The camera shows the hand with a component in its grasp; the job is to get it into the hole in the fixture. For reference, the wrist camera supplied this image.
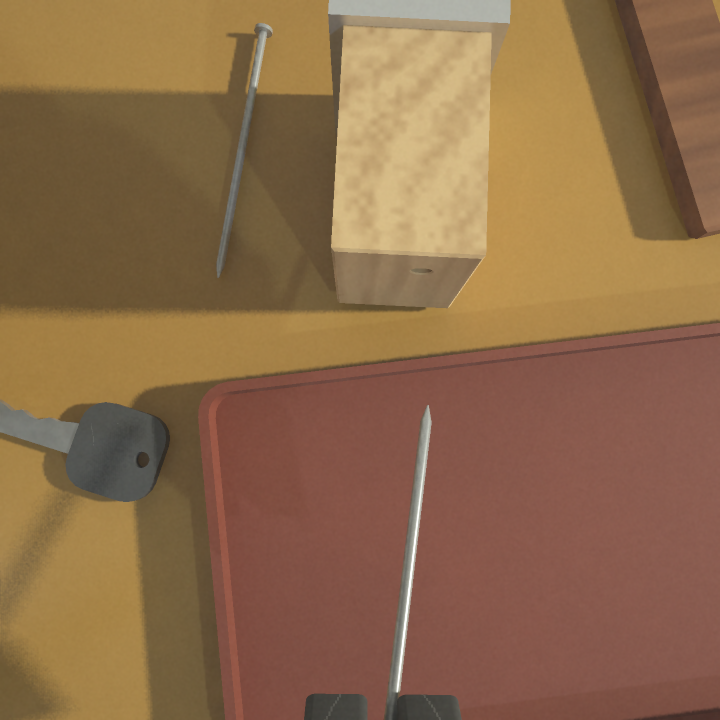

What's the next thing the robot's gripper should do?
Tilt the component's tail end 5° right and 11° away from the camera, pivoting on its tip. Move the component 2.3 mm left. Then slide it straight in.
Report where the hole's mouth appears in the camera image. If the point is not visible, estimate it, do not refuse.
(421, 271)
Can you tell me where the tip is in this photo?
(427, 405)
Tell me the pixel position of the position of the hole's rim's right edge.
(432, 271)
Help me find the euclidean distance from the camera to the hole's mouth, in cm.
13.4 cm
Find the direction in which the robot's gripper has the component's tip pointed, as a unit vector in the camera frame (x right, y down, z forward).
[0.15, -0.94, 0.31]
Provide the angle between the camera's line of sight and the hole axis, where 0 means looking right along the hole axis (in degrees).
75°
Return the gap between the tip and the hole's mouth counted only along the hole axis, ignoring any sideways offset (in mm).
27.4 mm
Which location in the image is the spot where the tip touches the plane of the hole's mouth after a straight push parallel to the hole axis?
(432, 271)
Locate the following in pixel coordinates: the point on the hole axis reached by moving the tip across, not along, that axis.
(416, 404)
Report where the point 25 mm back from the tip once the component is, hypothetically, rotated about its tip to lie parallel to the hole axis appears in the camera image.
(423, 533)
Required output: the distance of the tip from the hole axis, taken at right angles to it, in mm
2.3 mm
